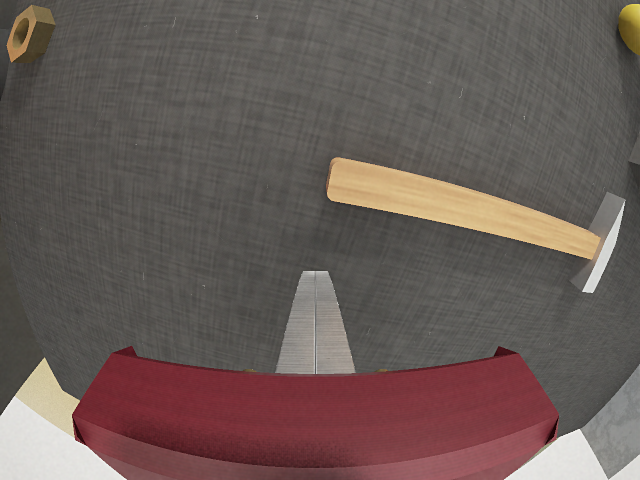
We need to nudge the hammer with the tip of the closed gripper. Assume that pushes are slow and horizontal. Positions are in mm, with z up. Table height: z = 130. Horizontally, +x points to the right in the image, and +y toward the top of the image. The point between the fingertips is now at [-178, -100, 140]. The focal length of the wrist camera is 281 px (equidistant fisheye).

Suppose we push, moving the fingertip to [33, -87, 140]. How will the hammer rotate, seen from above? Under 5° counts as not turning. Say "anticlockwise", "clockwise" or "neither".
clockwise
